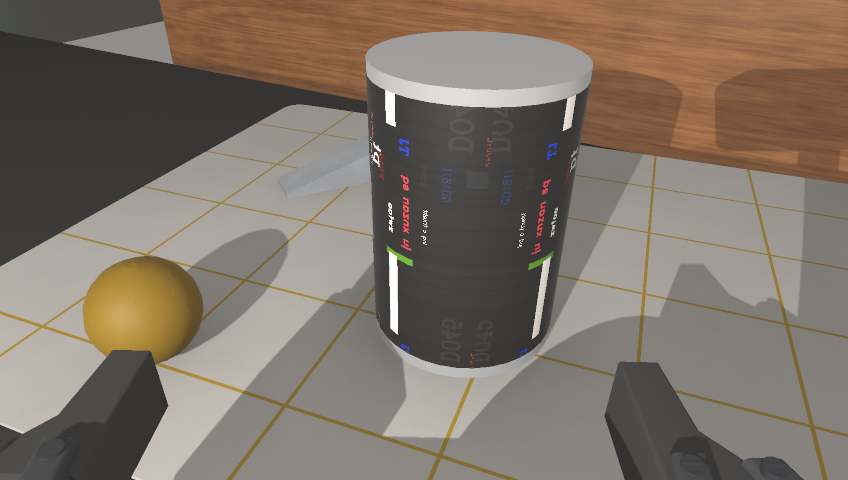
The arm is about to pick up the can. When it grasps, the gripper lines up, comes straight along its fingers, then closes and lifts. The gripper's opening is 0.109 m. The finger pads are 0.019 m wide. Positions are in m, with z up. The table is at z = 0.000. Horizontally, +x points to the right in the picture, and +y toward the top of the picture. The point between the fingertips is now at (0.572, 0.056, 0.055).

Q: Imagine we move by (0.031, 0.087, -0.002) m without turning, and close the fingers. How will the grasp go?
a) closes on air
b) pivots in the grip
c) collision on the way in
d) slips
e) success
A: e

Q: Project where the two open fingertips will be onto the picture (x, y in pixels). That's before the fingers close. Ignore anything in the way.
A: (335, 214) and (627, 220)

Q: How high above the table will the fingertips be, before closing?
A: 0.053 m
